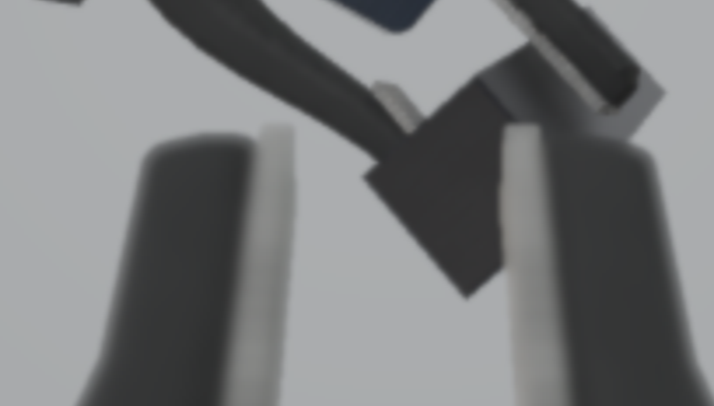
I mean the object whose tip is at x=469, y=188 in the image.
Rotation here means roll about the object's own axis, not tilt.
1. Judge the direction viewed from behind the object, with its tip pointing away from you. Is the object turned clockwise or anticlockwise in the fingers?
anticlockwise
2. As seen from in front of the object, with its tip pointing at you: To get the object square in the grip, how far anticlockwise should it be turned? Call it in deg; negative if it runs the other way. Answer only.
7
